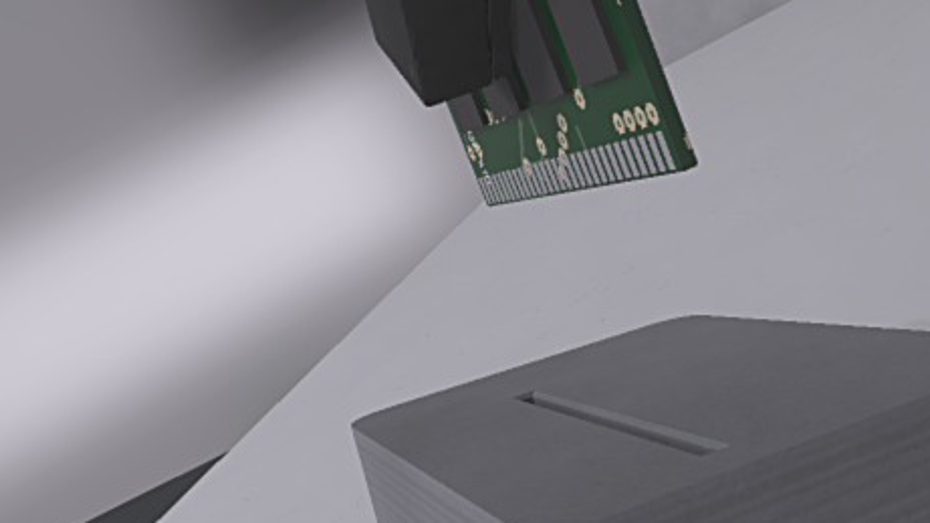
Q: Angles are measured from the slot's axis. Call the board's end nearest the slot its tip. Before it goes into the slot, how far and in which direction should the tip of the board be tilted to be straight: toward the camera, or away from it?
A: 3° toward the camera
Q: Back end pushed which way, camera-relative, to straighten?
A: Away from the camera.
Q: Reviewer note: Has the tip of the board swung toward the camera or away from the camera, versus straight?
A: The tip has swung 3° away from the camera.
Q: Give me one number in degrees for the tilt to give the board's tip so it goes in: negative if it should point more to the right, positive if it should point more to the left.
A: +7°
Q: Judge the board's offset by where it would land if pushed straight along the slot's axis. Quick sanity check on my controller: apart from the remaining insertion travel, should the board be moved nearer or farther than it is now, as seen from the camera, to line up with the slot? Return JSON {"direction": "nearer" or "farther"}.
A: {"direction": "farther"}
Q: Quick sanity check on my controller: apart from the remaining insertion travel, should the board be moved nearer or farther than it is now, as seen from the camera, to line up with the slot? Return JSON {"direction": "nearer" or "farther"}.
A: {"direction": "farther"}
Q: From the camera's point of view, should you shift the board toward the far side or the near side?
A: The far side
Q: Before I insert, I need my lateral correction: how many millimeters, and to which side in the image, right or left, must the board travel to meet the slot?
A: 3.2 mm, left
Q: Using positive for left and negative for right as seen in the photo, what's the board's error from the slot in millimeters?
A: -3.2 mm
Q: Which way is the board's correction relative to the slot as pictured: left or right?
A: Left
